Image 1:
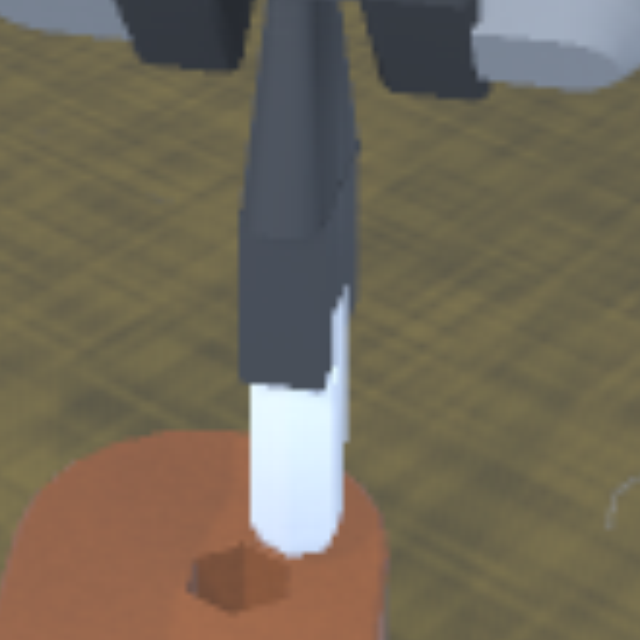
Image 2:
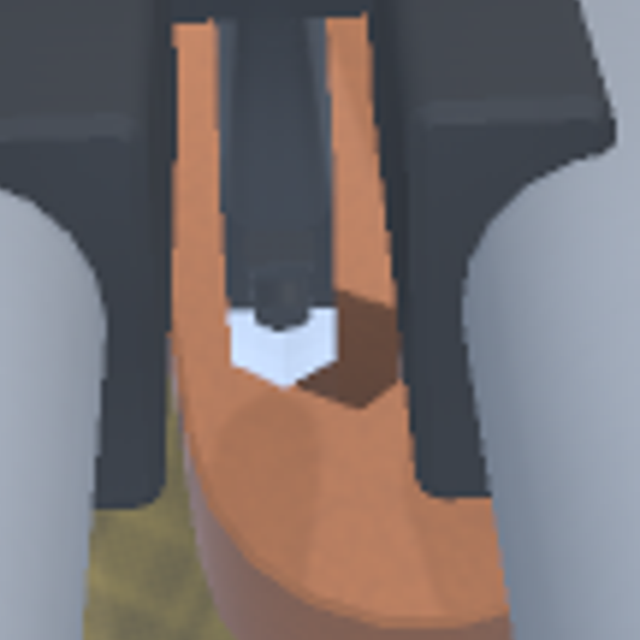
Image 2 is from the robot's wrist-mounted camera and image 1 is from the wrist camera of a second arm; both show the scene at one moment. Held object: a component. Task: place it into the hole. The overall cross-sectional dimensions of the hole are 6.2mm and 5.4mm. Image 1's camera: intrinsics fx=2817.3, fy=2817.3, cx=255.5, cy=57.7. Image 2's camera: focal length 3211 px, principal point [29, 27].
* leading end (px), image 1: [297, 534]
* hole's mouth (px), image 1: [239, 576]
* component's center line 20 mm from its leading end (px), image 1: [299, 226]
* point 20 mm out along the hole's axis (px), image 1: [237, 272]
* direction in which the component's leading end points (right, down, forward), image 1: [0.00, 0.88, 0.48]
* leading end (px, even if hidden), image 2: [282, 347]
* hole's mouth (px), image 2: [348, 348]
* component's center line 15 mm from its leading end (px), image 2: [277, 192]
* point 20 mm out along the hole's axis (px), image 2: [349, 140]
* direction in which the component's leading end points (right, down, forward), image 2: [0.08, 0.51, 0.85]
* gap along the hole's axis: 2.6 mm
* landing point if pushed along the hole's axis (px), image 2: [283, 371]
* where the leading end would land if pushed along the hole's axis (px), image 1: [297, 572]
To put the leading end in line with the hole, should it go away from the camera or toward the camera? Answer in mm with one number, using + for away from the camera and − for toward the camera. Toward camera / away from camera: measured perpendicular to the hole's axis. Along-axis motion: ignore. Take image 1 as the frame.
-0.4
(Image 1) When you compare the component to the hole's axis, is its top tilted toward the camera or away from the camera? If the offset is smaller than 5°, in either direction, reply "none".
none
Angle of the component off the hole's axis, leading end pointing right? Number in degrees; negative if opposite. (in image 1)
0
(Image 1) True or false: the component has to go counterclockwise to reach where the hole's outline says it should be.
True.
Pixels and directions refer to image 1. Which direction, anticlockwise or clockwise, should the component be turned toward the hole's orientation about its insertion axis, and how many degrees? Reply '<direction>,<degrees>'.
anticlockwise,7
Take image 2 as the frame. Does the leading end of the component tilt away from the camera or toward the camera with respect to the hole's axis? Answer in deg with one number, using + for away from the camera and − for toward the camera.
0
